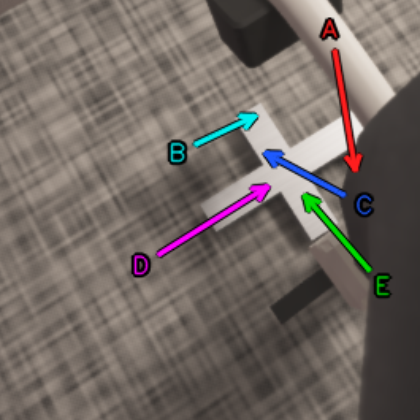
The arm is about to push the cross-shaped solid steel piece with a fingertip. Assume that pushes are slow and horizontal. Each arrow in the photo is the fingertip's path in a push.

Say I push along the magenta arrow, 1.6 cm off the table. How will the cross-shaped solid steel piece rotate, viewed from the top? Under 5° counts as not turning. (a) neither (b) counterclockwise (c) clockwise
a
